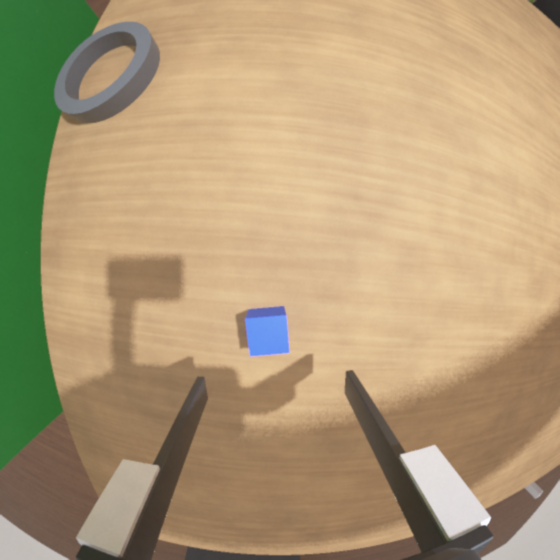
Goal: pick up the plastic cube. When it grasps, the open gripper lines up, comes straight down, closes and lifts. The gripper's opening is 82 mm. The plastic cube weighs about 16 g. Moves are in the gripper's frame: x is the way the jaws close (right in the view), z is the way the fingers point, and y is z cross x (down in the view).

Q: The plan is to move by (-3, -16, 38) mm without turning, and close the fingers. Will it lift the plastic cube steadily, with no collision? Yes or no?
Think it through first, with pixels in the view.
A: Open fingertips: (211, 340) and (327, 336)
Their height above the table: 14 mm
Way in: clear.
The fingers overlap it by 12 mm from their tips.
Width at the pads: 26 mm
Once gripped, the pads press on it head-on.
Weight: about 16 g
Center of mass: (267, 330), 8 mm horizontally from the middle of where it's gripped
The pads can hold that.
Answer: Yes

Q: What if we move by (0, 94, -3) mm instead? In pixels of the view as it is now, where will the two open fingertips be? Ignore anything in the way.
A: (226, 489) and (335, 484)

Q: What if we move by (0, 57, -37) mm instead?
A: (211, 495) and (351, 489)
